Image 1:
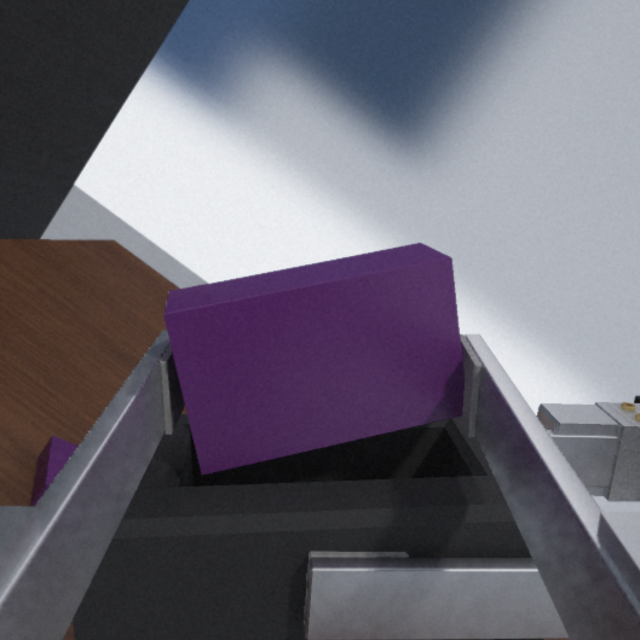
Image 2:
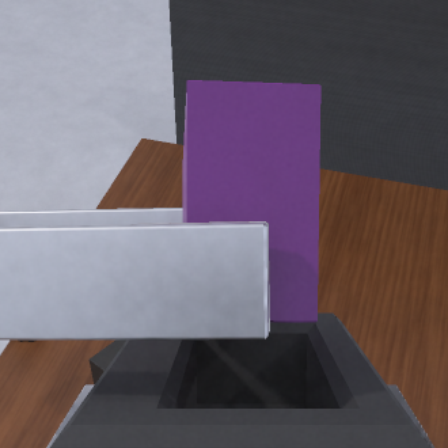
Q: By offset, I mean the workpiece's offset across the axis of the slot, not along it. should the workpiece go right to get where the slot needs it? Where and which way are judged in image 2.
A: yes
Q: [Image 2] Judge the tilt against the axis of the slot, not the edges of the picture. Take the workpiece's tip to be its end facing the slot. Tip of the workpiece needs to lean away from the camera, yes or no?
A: Yes
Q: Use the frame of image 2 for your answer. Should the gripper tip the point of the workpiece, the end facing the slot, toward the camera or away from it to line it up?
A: Away from it
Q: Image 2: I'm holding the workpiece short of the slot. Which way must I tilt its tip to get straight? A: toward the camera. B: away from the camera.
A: B
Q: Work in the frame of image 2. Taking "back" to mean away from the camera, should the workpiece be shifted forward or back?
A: back
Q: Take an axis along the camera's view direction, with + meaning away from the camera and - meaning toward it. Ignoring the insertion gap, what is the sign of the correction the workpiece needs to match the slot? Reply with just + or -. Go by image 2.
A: +
